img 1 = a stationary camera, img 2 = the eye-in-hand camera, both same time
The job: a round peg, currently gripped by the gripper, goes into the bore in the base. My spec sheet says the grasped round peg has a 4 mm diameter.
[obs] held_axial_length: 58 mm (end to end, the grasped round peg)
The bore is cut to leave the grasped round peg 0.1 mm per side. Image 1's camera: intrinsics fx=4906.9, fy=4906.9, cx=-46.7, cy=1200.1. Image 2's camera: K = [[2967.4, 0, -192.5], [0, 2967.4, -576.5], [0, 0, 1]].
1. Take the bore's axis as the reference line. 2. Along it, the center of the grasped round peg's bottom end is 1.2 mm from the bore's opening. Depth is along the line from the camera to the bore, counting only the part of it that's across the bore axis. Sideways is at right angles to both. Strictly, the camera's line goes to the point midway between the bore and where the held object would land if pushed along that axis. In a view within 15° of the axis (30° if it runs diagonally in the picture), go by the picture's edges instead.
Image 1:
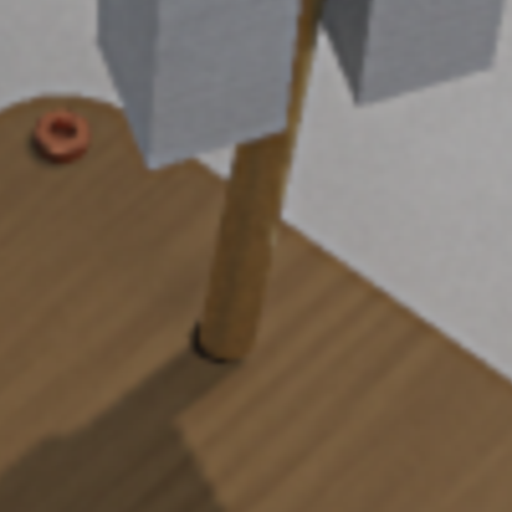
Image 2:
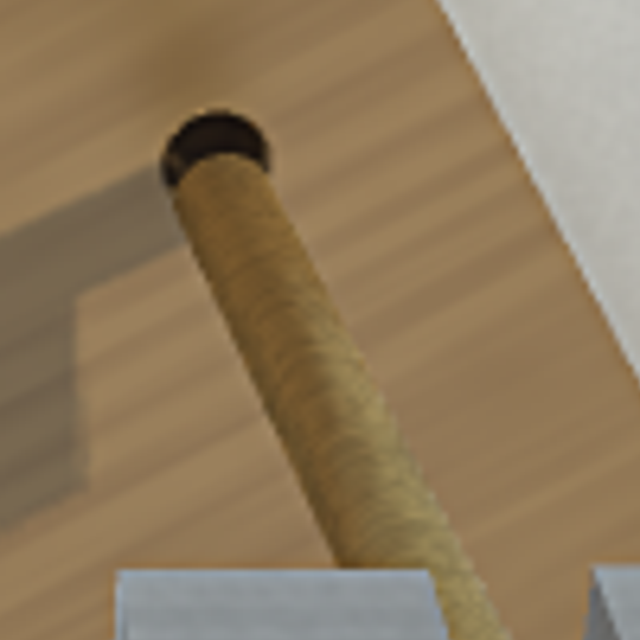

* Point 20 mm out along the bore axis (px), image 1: (238, 148)
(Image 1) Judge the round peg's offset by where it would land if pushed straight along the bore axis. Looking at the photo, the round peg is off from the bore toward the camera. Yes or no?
Yes
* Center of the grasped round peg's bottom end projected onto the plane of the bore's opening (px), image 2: (216, 185)
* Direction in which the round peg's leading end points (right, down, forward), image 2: [-0.12, -0.27, 0.96]
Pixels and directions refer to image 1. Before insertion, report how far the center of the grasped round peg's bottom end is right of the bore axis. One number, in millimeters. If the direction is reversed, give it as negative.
0.4
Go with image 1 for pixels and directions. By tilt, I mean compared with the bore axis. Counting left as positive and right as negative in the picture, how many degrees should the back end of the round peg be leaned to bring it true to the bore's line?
4°
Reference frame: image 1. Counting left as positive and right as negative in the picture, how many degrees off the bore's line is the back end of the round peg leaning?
-4°
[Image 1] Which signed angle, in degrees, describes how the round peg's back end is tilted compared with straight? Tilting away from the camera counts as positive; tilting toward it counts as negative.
-2°
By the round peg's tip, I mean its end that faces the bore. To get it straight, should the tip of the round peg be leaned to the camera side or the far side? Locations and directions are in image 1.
Lean it 2° to the camera side.
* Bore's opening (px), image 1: (221, 336)
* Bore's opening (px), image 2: (216, 162)
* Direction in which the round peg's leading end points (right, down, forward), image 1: [-0.07, 0.45, 0.89]
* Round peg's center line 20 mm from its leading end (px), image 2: (372, 503)
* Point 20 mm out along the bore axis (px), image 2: (339, 433)
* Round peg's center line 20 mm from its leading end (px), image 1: (263, 155)
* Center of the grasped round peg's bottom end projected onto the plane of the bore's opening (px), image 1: (226, 347)
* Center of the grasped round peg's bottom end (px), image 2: (222, 198)
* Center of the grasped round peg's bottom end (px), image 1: (227, 336)
